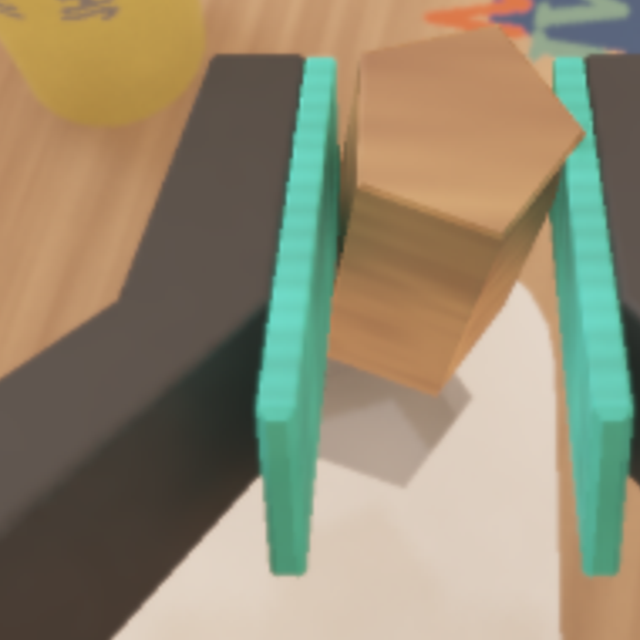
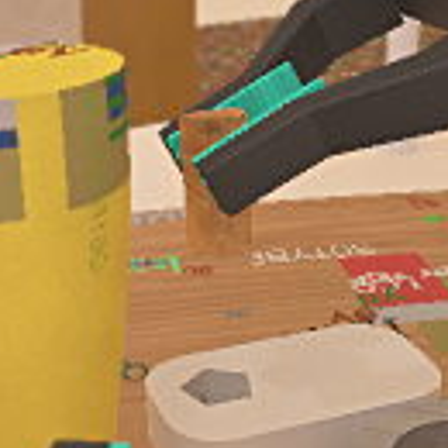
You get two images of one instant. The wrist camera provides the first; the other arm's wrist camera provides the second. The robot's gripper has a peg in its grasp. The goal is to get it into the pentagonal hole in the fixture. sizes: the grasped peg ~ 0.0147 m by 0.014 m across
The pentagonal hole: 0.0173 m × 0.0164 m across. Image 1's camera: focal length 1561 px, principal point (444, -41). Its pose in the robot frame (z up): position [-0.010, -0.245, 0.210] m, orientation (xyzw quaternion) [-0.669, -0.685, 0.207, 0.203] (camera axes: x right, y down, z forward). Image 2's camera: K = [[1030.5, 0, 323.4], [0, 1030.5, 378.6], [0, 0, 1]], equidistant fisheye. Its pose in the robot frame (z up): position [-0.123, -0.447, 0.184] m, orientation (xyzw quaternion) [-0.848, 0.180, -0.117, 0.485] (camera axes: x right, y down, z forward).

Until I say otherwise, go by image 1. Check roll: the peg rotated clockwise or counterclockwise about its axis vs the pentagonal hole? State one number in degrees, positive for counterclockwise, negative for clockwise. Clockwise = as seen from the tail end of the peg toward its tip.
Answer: 1
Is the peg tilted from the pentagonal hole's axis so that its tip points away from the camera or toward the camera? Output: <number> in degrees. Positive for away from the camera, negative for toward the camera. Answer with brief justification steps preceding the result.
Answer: Tip at (405, 301)
30 mm back along its center line: (462, 123)
If it were straight, that would be at (394, 116)
The difference has a component of 10.0 px toward the camera
At about 14.7 px/mm, that's 10.0 / 14.7 = 0.7 mm
Its tail end leans asin(0.7 / 30) = 1° that way, so its tip points away from the camera
Answer: 1
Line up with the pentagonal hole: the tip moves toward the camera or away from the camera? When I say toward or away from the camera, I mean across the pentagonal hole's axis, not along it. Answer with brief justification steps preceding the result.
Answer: Image 1: tip at (405, 301), pentagonal hole at (378, 395)
Image 2: tip at (223, 248), pentagonal hole at (217, 386)
Let g be the gap along the axis, d the offset away from image 1's camera, and s the offset to the right in image 1
s ≈ 2.9 mm
In image 1 it looks 6.7 mm out along the axis: 0.31 g + 0.95 d - 0.03 s = 6.7
In image 2 it looks 30.3 mm out along the axis: 0.86 g - 0.22 d + 0.46 s = 30.3
Solving: g = 32.8 mm, d = -3.6 mm
Answer: away
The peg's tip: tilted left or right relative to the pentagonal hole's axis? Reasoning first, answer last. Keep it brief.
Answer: Tip at (405, 301)
30 mm back along its center line: (462, 123)
If it were straight, that would be at (394, 116)
The difference has a component of 66.4 px right
At about 16.52 px/mm, that's 66.4 / 16.52 = 4.0 mm
Its tail end leans asin(4.0 / 30) = 8° that way, so its tip points left
Answer: left
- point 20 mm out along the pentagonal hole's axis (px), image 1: (369, 319)
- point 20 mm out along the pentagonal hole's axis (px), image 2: (215, 308)
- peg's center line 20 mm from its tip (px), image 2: (217, 159)
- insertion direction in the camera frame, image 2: [-0.02, 0.86, 0.50]
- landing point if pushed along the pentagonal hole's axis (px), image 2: (226, 376)
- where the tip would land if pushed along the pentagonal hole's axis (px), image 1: (412, 430)
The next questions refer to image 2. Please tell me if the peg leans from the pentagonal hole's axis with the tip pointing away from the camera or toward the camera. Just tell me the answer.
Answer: toward
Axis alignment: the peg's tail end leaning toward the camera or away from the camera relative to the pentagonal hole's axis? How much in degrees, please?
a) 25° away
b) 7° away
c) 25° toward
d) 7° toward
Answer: b
